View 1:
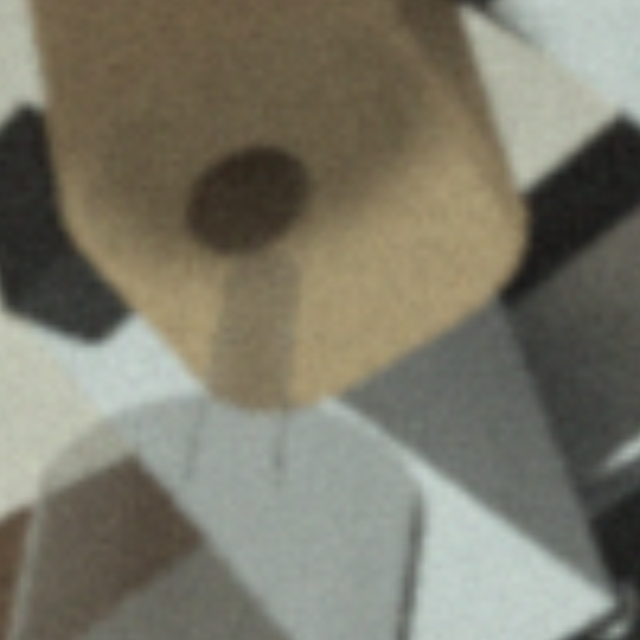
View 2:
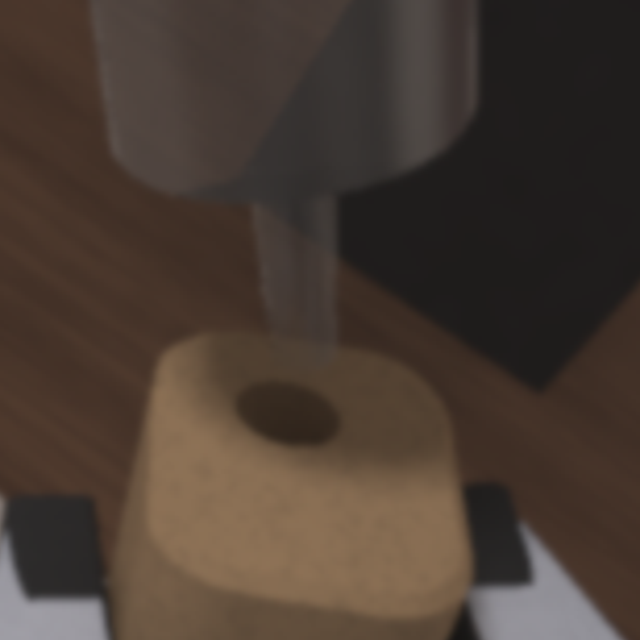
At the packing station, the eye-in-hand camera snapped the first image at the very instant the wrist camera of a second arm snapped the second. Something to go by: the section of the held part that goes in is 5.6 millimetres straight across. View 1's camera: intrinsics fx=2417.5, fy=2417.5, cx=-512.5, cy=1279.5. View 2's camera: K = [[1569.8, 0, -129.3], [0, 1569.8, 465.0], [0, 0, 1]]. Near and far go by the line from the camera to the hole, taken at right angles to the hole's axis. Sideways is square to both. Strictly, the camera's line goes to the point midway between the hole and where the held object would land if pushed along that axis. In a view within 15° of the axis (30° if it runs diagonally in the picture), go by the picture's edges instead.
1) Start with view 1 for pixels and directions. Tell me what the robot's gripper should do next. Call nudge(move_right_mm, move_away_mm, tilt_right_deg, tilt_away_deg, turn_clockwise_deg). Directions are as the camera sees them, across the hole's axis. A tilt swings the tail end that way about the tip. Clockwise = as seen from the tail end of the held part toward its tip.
nudge(0.0, -0.9, 16, -4, 0)
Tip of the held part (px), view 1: (264, 275)
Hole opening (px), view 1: (247, 202)
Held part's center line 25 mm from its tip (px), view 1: (213, 596)
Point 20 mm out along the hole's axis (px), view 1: (295, 411)
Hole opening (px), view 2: (287, 413)
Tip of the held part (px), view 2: (304, 354)
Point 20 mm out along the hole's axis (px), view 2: (356, 187)
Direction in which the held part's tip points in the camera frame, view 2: [0.22, 0.78, 0.59]
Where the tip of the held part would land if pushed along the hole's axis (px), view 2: (284, 419)
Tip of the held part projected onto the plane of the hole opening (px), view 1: (250, 212)
